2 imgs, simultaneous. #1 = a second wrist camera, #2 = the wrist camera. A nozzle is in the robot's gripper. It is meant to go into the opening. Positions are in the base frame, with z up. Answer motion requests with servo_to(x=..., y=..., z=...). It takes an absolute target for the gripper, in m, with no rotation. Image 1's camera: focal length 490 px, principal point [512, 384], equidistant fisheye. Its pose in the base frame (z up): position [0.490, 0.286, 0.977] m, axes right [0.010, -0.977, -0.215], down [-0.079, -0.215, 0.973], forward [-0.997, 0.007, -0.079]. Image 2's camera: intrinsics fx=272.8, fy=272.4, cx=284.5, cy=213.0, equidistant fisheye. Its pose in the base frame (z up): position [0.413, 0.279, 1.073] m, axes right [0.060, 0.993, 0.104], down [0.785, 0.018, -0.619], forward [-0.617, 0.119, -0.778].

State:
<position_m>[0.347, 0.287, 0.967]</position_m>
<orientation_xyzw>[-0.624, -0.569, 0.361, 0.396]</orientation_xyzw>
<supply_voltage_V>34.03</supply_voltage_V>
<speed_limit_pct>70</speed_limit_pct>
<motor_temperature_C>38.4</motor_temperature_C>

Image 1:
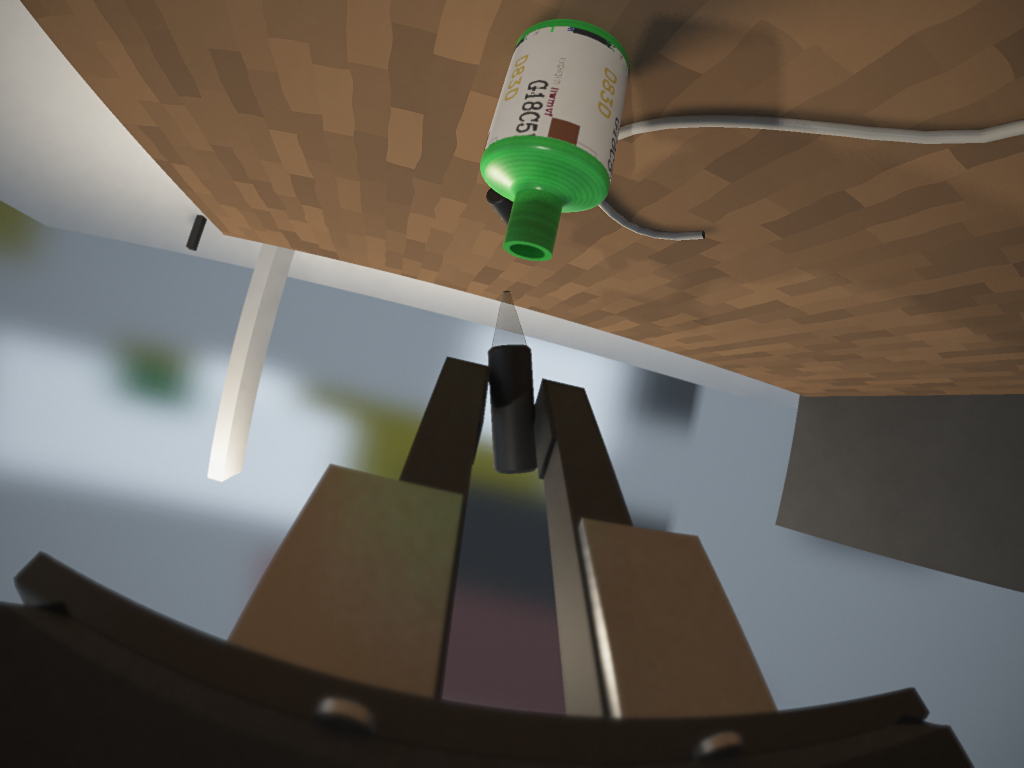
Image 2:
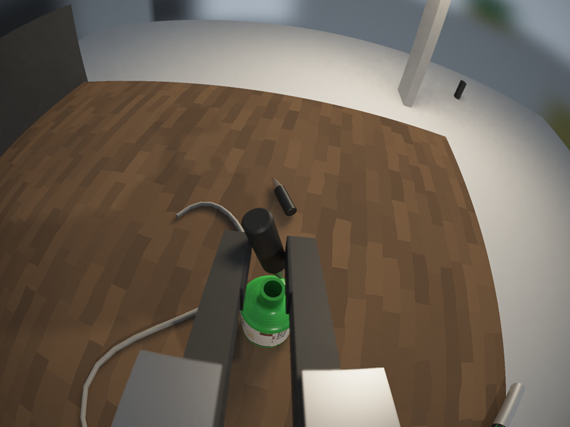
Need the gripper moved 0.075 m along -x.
servo_to(x=0.272, y=0.287, z=0.967)

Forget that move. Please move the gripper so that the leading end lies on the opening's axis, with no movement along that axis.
servo_to(x=0.348, y=0.284, z=0.967)
